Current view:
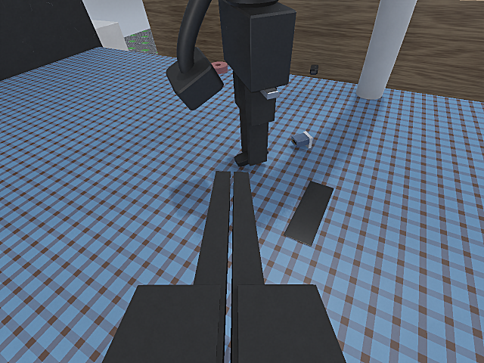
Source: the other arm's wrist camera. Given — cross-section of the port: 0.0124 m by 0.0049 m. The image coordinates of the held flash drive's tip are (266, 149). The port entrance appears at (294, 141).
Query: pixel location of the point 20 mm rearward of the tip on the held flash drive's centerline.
(253, 155)

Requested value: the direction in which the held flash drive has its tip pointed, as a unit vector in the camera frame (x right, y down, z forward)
[0.90, -0.39, 0.17]

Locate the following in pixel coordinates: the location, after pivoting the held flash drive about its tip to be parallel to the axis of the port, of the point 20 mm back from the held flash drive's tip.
(253, 153)

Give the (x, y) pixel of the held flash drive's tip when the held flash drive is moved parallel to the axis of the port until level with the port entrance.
(294, 141)

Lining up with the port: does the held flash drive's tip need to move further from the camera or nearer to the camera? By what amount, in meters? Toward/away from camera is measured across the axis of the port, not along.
Can't tell exactly from this view: probably between 0.0080 m nearer and 0.0050 m further. A closer look or another angle would help.

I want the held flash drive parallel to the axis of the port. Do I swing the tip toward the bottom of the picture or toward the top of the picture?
down

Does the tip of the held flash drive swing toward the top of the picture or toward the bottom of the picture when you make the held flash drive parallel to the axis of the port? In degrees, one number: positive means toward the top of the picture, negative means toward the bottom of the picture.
-6.4

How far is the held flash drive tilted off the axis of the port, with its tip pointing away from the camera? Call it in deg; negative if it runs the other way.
-2.1

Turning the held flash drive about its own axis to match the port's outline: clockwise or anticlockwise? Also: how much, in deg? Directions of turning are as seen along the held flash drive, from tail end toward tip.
Unclear from this view: somewhere between 39.0° clockwise and 13.0° anticlockwise. A closer look or another angle would help.
